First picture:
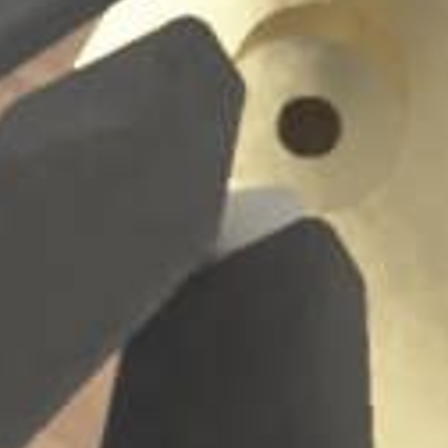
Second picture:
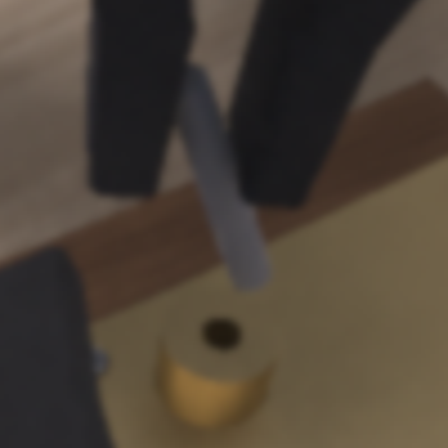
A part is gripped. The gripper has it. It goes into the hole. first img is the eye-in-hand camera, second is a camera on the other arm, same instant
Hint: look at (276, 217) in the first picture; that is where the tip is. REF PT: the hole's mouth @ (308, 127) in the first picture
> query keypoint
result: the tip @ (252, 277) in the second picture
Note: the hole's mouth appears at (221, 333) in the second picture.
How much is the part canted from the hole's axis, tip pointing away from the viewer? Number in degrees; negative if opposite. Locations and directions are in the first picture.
+15
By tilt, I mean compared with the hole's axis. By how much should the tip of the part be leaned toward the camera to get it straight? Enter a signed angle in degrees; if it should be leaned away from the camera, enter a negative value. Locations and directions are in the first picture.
15°
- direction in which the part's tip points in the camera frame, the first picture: [0.20, -0.01, 0.98]
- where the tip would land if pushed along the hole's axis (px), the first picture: (292, 156)
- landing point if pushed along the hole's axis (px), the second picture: (236, 348)
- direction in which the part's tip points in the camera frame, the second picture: [0.33, 0.75, 0.58]
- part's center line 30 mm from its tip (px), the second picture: (187, 86)
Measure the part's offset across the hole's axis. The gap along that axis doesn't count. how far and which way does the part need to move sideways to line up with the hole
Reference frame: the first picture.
0.6 mm right
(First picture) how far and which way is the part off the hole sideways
0.6 mm left
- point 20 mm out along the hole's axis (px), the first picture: (284, 220)
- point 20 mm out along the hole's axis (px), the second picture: (244, 220)
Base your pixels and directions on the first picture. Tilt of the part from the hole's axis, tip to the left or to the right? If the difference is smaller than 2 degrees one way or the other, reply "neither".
right
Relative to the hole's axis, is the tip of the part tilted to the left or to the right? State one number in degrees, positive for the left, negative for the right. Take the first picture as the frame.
-13
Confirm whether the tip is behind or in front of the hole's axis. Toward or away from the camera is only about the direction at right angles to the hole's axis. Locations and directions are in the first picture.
behind
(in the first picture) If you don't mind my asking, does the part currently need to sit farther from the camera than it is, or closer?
closer
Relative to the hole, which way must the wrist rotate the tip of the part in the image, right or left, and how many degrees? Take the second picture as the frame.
Left, 19 degrees
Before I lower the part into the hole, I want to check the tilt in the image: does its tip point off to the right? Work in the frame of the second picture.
Yes
